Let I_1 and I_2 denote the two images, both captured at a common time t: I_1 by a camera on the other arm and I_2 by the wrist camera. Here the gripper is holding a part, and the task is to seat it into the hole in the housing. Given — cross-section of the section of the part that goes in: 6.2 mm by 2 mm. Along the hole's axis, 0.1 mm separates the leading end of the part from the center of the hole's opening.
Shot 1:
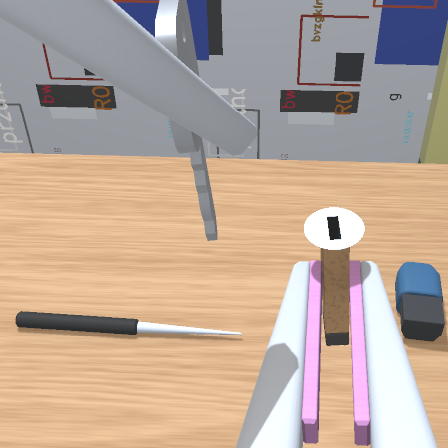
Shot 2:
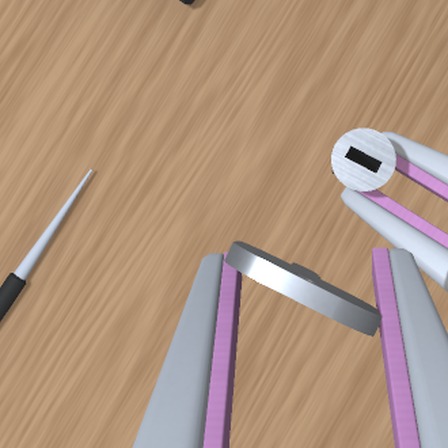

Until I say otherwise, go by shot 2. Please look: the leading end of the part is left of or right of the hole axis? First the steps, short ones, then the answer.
Tip at (306, 273), hole at (363, 159)
Gap along the axis ≈ 0.1 mm
Pushed straight in, it lands at (306, 273)
Its miss has a component of 59.5 px left
Scale that way ≈ 5.33 px/mm
Offset = 59.5 / 5.33 = 11.2 mm
=> left
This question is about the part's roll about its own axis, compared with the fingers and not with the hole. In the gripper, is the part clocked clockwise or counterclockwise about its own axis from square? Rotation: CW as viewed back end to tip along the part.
clockwise
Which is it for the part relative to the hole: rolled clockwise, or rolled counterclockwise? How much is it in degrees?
3° counterclockwise
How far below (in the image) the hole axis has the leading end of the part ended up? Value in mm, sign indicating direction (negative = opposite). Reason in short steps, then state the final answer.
Tip at (306, 273), hole at (363, 159)
Gap along the axis ≈ 0.1 mm
Pushed straight in, it lands at (306, 273)
Its miss has a component of 113.6 px down in the image
Scale that way ≈ 5.26 px/mm
Offset = 113.6 / 5.26 = 21.6 mm
=> 21.6
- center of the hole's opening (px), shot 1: (333, 227)
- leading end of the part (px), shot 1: (212, 237)
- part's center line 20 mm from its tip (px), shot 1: (197, 157)
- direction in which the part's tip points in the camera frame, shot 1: [0.09, 0.78, 0.62]
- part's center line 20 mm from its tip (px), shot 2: (304, 279)
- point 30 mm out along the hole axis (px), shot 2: (374, 142)
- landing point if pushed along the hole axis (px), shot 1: (212, 237)
